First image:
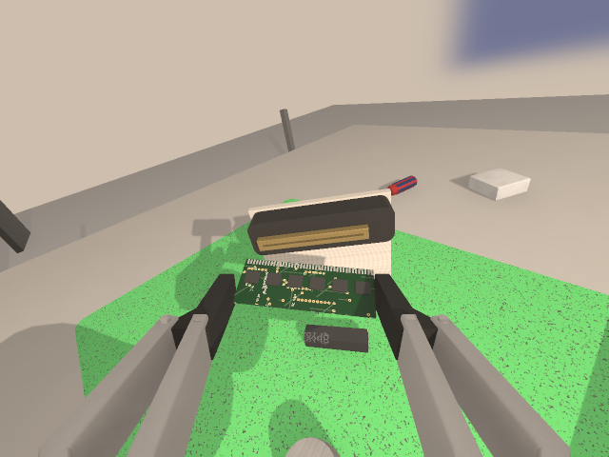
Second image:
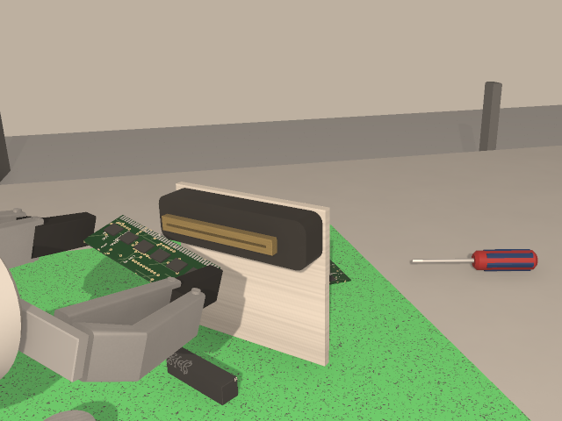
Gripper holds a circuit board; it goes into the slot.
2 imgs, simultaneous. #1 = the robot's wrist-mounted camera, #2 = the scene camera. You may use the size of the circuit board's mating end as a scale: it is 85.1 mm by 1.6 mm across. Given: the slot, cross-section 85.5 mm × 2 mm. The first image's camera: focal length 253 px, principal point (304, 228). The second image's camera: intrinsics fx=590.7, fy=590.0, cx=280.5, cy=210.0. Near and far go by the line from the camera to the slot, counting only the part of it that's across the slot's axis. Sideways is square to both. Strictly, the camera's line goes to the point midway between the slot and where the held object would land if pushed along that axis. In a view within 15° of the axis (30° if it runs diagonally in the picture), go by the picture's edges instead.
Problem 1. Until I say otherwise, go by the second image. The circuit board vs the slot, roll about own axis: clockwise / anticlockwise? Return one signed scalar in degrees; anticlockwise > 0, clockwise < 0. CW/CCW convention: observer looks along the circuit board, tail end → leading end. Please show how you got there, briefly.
Across its leading end, its midline runs from (125, 216) to (218, 266)
Matched to the slot, that would run from (127, 225) to (216, 256)
So it's rolled about 10° clockwise
Answer: -10
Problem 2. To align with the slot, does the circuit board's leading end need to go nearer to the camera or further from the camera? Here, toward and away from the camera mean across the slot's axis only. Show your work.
The second image: leading end at (169, 240), slot at (213, 234)
The first image: leading end at (308, 264), slot at (311, 240)
Let g be the gap along the axis, d the offset away from the second image's camera, and s the offset downward in the second image
s ≈ -9.6 mm
In the second image it looks 25.4 mm out along the axis: 0.7 g + 0.72 d + 0.01 s = 25.4
In the first image it looks -1.5 mm across the axis (right is positive): -0.74 d + 0.67 s = -1.5
Solving: g = 43.3 mm, d = -6.7 mm
Answer: further
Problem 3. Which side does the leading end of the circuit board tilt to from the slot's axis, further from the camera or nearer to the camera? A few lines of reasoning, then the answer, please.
If it were straight, the circuit board would be seen about 48° from end-on
It's seen about 62° from end-on
Its tail end leans 62 - 48 = 14° further from the camera, so its leading end points nearer to the camera
Answer: nearer
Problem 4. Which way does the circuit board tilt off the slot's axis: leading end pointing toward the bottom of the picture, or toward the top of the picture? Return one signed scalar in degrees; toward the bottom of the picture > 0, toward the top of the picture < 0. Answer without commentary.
-9
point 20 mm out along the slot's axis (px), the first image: (311, 255)
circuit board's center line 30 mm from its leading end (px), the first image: (302, 307)
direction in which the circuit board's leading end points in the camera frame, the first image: [0.13, -0.75, 0.65]
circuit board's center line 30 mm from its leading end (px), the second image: (131, 267)
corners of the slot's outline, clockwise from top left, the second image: (168, 223), (263, 245), (263, 247), (168, 225)
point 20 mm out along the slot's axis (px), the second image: (194, 244)
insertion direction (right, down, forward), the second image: [0.54, -0.29, 0.79]
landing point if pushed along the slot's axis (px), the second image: (213, 218)
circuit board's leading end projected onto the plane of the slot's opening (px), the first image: (310, 228)
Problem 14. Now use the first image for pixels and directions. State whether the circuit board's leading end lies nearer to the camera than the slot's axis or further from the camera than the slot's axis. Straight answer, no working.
nearer
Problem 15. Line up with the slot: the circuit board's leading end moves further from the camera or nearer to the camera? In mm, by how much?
further, 11.7 mm
